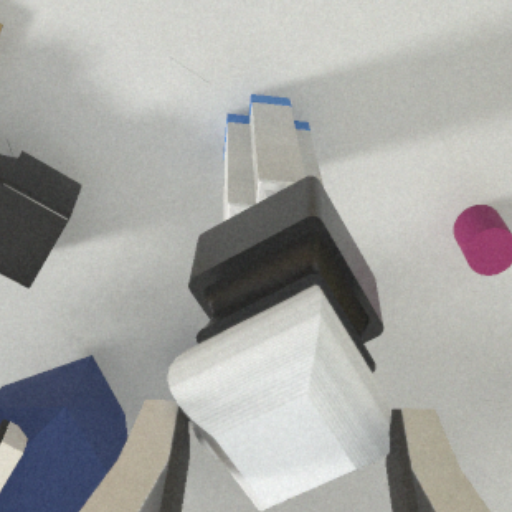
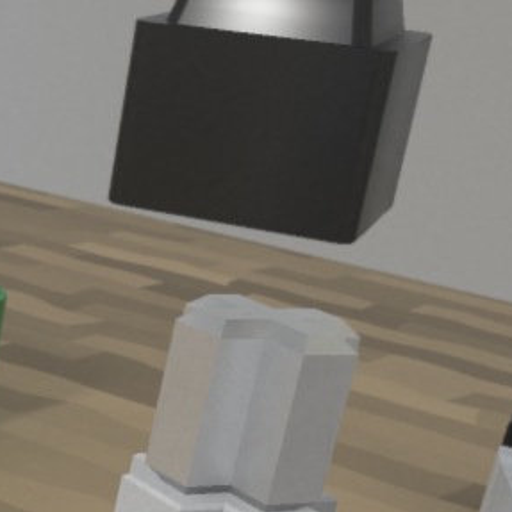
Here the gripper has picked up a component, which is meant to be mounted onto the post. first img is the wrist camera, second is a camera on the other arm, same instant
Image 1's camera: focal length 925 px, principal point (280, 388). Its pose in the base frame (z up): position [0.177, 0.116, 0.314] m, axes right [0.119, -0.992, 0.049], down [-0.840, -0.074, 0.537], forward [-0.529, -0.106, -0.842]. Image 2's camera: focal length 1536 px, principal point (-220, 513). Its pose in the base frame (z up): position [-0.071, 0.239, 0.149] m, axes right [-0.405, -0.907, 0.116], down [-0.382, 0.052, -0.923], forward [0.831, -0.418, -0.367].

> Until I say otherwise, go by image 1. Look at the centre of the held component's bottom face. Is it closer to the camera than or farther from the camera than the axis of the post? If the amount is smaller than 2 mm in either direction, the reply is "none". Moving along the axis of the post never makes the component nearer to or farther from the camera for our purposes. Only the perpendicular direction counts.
Closer
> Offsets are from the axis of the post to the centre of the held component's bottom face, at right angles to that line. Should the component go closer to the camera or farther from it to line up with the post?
Farther
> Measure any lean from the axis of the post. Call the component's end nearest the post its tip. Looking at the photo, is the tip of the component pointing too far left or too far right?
It's pointing too far right.
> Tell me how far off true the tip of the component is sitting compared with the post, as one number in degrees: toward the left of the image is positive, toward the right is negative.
-3°
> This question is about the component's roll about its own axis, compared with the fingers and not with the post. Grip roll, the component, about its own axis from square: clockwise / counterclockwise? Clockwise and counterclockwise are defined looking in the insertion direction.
Counterclockwise
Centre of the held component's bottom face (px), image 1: (287, 261)
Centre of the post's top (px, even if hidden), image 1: (281, 269)
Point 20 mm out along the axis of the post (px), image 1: (285, 306)
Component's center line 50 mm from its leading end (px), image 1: (286, 377)
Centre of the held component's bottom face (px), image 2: (253, 204)
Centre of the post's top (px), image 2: (272, 313)
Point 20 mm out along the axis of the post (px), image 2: (309, 160)
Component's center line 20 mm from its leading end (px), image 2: (283, 48)
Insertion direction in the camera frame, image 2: [-0.12, 0.92, 0.37]
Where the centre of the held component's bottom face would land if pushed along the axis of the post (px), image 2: (231, 297)
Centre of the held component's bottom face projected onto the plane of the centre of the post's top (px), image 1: (284, 238)
